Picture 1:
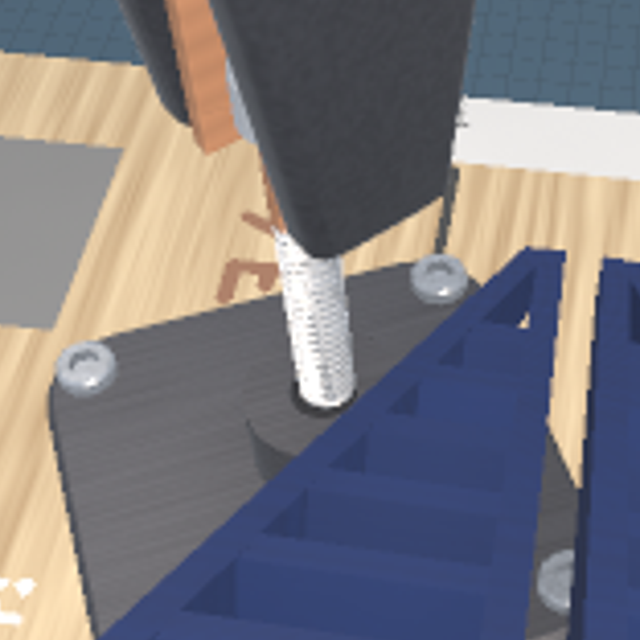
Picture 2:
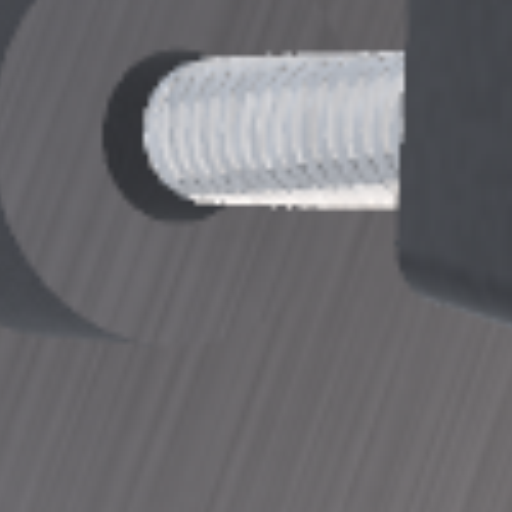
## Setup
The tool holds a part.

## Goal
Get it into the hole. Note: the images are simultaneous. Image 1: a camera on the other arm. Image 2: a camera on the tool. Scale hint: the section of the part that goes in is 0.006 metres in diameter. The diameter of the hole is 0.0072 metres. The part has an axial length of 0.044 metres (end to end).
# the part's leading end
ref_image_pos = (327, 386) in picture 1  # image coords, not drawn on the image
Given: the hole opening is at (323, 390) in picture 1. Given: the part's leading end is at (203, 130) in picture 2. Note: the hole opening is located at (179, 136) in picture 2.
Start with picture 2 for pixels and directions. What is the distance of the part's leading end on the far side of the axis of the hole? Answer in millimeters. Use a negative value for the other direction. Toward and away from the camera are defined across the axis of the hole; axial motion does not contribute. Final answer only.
0.5
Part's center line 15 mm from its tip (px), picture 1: (315, 295)
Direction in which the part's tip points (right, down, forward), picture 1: [-0.01, 0.58, 0.82]
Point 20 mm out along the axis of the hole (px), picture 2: (443, 132)
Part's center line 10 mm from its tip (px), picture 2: (330, 130)
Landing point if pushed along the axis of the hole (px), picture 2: (190, 130)
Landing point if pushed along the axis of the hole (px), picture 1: (328, 392)
